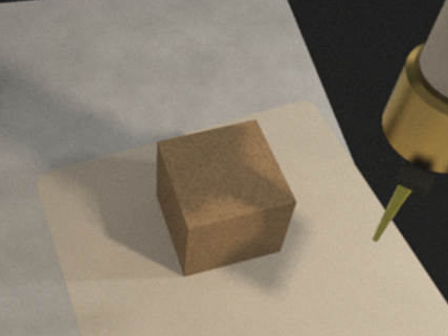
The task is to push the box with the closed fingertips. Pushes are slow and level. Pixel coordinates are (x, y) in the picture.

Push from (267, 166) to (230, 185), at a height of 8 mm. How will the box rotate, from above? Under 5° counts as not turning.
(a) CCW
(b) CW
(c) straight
a
